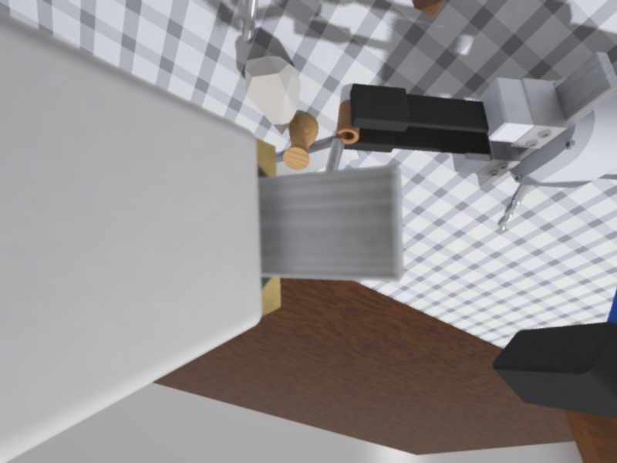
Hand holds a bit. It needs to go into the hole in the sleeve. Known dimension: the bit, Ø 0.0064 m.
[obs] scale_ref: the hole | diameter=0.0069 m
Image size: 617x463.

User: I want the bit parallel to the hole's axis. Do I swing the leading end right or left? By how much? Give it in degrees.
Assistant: left, 6.8 degrees
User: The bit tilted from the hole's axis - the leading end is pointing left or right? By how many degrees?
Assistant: right, 6.8 degrees
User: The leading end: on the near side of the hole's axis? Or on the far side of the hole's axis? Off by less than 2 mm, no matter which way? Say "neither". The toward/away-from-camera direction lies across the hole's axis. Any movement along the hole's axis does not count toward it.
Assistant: neither
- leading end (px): [338, 141]
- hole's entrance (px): [347, 136]
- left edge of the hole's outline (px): [340, 136]
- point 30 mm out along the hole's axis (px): [341, 188]
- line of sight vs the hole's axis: 52.5 degrees
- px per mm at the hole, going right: 2.0
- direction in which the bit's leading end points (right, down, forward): [0.24, -0.93, 0.29]
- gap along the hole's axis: 2 mm
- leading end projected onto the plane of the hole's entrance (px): [339, 137]
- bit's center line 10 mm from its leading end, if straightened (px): [337, 158]
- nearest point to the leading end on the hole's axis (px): [346, 140]
